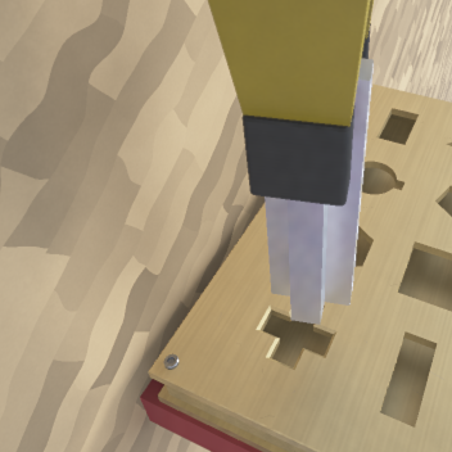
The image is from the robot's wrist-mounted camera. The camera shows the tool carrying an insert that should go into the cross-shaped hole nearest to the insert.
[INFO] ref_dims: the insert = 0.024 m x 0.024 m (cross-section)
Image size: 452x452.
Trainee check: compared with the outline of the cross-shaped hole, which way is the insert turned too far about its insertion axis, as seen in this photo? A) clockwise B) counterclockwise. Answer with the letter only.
B
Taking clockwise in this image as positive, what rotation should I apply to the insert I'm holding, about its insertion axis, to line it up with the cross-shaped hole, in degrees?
+13°
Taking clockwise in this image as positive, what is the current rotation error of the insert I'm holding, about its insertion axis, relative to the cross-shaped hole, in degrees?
-13°
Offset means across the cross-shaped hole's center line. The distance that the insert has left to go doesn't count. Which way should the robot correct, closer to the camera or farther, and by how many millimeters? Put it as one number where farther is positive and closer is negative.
+3.8 mm
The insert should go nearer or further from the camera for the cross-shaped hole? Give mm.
Further, 3.8 mm.
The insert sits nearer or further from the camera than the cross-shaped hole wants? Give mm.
Nearer, 3.8 mm.
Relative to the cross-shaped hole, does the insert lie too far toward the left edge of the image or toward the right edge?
It lies too far toward the right edge.
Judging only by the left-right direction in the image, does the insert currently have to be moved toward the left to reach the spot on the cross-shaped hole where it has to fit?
Yes
